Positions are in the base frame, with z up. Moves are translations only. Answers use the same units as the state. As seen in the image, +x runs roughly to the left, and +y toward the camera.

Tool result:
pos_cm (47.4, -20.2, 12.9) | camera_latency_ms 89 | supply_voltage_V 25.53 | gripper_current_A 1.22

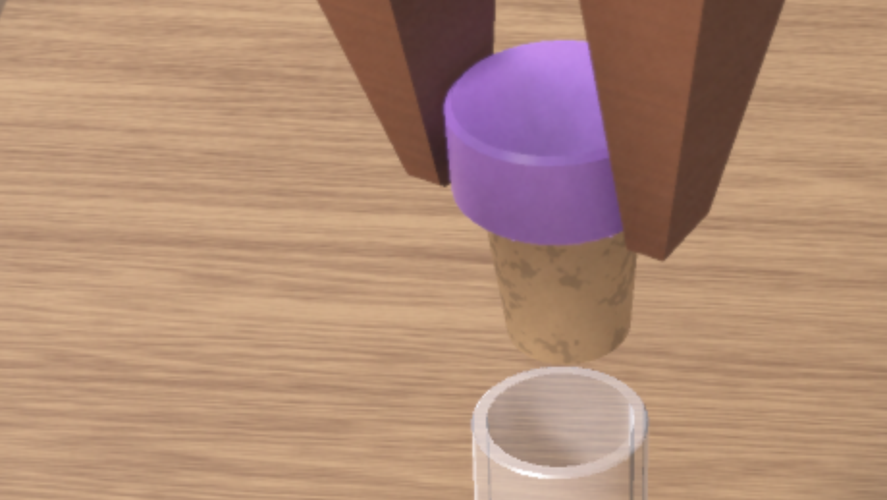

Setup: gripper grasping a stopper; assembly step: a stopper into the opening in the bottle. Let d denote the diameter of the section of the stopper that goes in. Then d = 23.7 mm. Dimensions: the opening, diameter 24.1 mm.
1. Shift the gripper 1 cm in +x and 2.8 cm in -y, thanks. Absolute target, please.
(48.4, -23.0, 12.9)
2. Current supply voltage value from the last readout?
25.53 V
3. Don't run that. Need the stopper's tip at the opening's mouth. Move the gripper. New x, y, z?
(47.6, -20.1, 11.1)
